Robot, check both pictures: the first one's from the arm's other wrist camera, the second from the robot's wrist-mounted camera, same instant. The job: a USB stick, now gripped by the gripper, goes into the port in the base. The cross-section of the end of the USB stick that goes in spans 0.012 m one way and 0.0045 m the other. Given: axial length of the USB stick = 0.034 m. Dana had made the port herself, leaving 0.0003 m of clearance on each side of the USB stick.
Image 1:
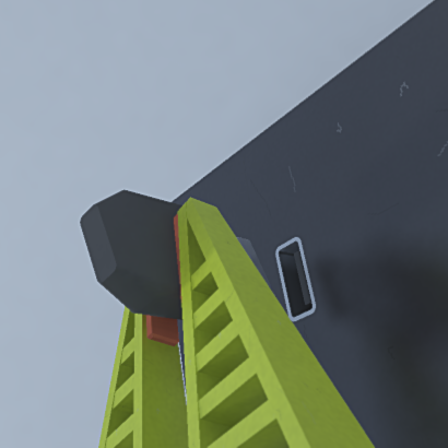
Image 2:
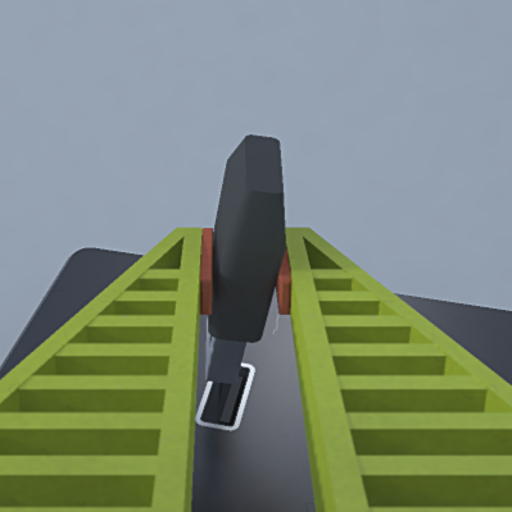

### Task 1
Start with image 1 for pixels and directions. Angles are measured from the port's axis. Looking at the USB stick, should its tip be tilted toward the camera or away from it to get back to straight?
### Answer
toward

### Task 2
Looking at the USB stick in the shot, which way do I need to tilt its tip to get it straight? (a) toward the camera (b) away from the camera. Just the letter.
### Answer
a

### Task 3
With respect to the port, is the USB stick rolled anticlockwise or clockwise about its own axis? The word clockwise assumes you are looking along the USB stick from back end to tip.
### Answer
anticlockwise

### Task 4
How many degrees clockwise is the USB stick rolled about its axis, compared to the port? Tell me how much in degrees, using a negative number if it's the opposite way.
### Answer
-13

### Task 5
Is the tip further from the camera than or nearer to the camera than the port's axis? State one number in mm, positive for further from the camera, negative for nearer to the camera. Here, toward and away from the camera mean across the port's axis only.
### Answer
0.7

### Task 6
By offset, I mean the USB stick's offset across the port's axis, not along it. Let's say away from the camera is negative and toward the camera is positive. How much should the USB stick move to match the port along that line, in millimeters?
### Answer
+0.7 mm

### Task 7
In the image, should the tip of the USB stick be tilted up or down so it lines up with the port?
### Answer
up
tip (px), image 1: (254, 275)
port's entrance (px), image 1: (295, 278)
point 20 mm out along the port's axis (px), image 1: (203, 264)
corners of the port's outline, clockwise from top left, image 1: (277, 251), (297, 239), (313, 308), (292, 318)
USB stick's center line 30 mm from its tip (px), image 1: (120, 247)
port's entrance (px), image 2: (226, 393)
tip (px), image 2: (221, 352)
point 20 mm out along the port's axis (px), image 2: (227, 292)
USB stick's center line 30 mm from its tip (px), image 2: (257, 190)
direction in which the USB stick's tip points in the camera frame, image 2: [-0.15, 0.75, 0.65]
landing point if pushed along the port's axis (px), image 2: (220, 393)
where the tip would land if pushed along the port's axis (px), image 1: (291, 281)

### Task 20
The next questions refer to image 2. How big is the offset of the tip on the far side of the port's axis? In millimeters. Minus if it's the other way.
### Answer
0.0

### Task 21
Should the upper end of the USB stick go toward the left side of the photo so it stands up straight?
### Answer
Yes

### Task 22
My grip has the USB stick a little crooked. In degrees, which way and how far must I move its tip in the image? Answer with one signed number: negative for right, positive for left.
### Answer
-8°
